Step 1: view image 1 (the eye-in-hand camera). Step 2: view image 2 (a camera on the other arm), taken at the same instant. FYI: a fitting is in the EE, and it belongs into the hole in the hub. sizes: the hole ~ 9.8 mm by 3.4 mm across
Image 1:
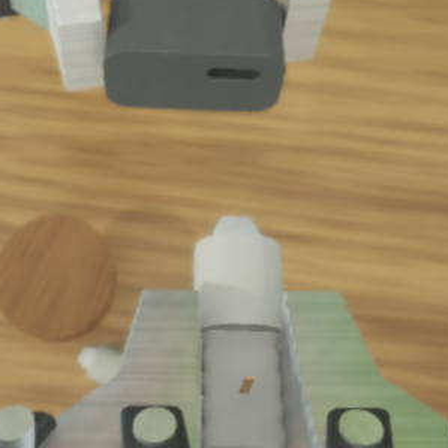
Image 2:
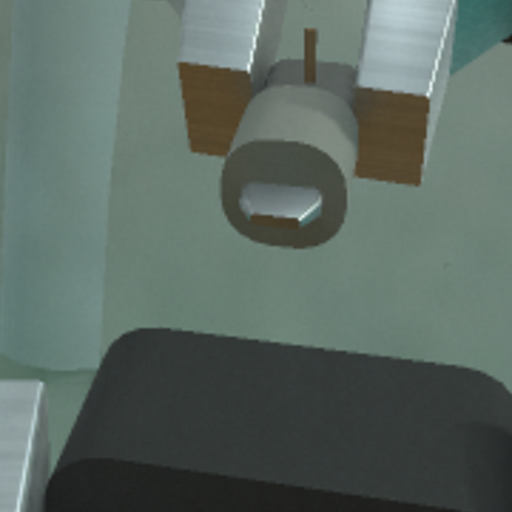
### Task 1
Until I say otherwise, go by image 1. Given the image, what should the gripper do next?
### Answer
It's lined up and straight, so guide it straight in.

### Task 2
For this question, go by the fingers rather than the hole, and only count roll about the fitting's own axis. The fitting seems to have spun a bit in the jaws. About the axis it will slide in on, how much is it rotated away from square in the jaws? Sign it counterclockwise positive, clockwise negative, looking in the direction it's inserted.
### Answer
-3°

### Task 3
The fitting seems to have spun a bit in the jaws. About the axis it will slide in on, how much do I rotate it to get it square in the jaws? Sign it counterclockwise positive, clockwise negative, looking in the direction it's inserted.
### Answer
3°
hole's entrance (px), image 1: [233, 75]
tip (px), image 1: [235, 218]
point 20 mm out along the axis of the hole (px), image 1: [237, 169]
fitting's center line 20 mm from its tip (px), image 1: [240, 346]
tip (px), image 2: [275, 221]
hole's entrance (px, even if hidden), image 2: [216, 399]
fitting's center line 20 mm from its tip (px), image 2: [301, 131]
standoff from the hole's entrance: 28.9 mm
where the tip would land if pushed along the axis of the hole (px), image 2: [221, 403]
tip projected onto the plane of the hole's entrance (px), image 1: [231, 76]

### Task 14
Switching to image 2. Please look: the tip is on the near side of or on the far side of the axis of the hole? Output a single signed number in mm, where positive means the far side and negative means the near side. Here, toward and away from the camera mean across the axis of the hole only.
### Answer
+0.2
